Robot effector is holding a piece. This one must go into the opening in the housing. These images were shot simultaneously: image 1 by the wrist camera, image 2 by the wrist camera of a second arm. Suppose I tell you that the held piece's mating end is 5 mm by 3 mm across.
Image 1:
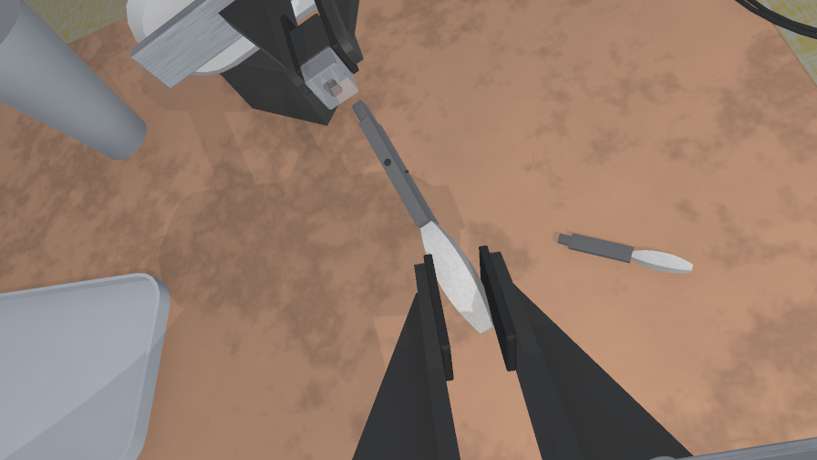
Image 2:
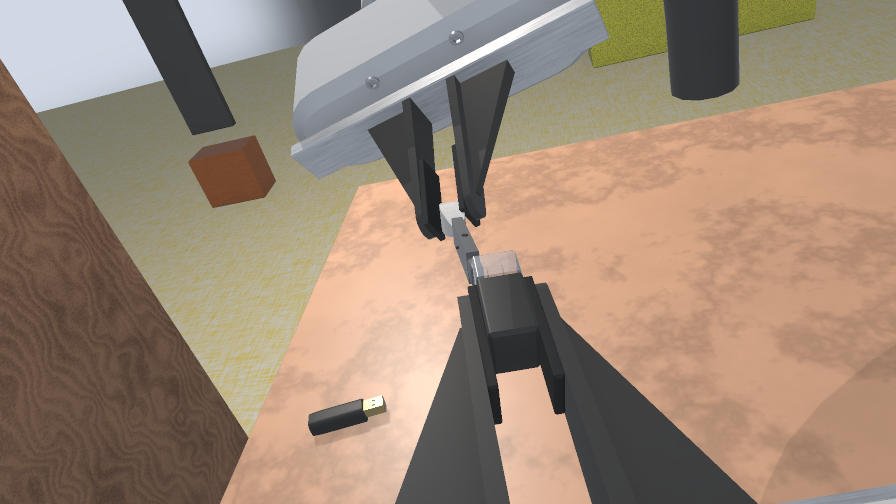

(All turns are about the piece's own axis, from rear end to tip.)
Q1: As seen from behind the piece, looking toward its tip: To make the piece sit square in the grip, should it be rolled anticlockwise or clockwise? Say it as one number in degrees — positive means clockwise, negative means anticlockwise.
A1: +22

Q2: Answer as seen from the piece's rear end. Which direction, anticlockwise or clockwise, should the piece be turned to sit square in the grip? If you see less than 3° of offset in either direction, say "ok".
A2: Clockwise

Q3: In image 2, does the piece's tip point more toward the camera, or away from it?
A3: Toward

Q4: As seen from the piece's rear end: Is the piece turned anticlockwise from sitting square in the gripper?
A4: Yes

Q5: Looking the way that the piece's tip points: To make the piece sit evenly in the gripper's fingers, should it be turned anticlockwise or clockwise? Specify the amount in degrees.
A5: 22° clockwise
